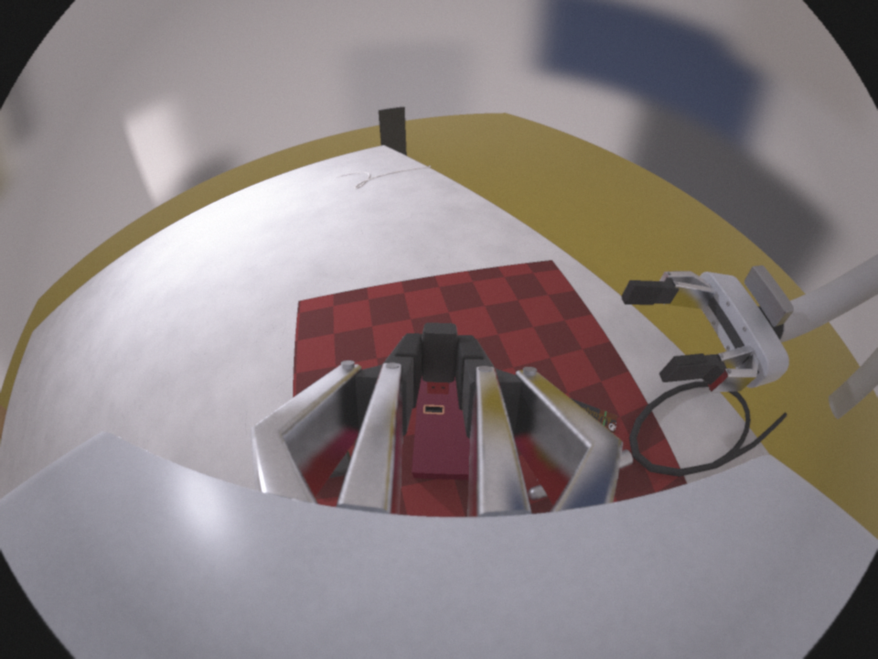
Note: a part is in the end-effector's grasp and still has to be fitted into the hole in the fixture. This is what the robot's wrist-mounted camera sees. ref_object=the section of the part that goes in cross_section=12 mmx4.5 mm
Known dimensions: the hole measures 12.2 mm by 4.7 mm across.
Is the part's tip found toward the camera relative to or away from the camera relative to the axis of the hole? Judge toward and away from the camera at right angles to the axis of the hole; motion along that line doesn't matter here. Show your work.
Tip at (438, 391), hole at (433, 409)
Gap along the axis ≈ 37.6 mm
Pushed straight in, it lands at (437, 417)
Its miss has a component of 8.0 px toward the camera
Scale that way ≈ 1.34 px/mm
Offset = 8.0 / 1.34 = 6.0 mm
Final answer: Toward

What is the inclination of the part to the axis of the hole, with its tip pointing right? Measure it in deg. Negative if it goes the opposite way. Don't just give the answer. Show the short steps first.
Tip at (438, 391)
30 mm back along its center line: (439, 350)
If it were straight, that would be at (438, 362)
The difference has a component of 1.1 px right
At about 2.04 px/mm, that's 1.1 / 2.04 = 0.5 mm
Its top leans asin(0.5 / 30) = 1° that way, so its tip points left
Final answer: -1

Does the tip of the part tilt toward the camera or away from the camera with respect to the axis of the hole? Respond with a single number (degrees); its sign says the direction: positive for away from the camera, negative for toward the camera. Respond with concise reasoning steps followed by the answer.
If it were straight, the part would be seen about 28° from end-on
It's seen about 42° from end-on
Its top leans 42 - 28 = 14° away from the camera, so its tip points toward the camera
Final answer: -14

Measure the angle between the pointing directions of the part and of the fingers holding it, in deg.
65 degrees

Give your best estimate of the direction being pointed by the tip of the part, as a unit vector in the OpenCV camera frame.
[-0.03, 0.81, 0.59]
